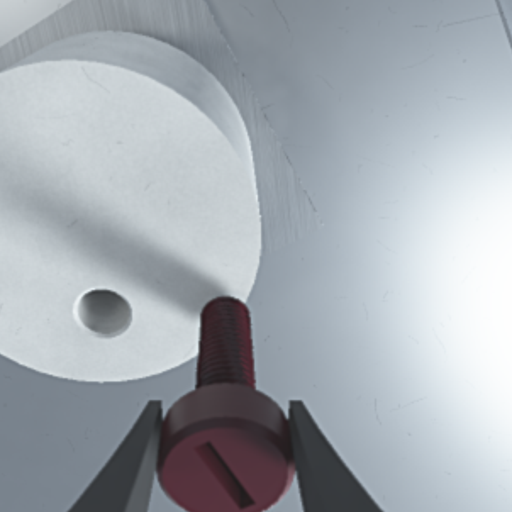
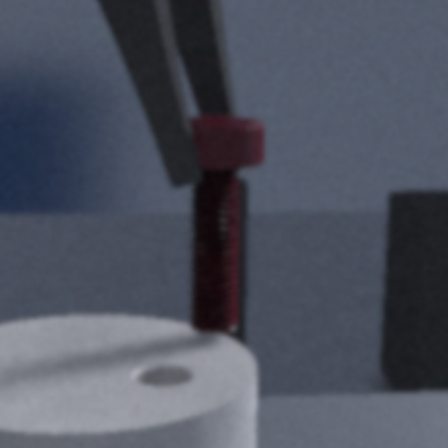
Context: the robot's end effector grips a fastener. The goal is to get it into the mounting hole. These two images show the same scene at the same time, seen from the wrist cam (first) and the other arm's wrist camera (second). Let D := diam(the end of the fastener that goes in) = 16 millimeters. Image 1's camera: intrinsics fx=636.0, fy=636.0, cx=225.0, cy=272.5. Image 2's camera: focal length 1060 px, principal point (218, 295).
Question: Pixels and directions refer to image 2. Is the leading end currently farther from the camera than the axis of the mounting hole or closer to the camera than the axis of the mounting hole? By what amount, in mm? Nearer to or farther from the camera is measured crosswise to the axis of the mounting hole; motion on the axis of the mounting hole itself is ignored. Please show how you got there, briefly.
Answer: Image 2: leading end at (213, 327), mounting hole at (162, 375)
Image 1: leading end at (225, 316), mounting hole at (102, 313)
Let g be the gap along the axis, d the offset away from image 2's camera, and s the offset to the right in image 2
s ≈ 15.6 mm
In image 2 it looks 15.3 mm out along the axis: 0.94 g + 0.34 d - 0.01 s = 15.3
In image 1 it looks -10.2 mm out along the axis: 0.54 g - 0.6 d + 0.59 s = -10.2
Solving: g = 3.6 mm, d = 35.6 mm
Answer: farther, 35.6 mm

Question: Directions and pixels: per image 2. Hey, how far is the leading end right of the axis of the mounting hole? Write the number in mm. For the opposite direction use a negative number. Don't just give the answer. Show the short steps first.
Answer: Leading end at (213, 327), mounting hole at (162, 375)
Gap along the axis ≈ 3.5 mm
Pushed straight in, it lands at (213, 337)
Its miss has a component of 50.7 px right
Scale that way ≈ 3.24 px/mm
Offset = 50.7 / 3.24 = 15.6 mm
Answer: 15.6
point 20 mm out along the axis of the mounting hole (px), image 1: (90, 349)
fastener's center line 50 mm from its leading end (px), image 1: (225, 425)
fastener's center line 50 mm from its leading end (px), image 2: (215, 173)
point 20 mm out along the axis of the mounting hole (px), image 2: (162, 309)
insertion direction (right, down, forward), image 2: [-0.01, 0.96, 0.27]
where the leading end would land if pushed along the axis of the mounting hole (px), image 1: (225, 311)
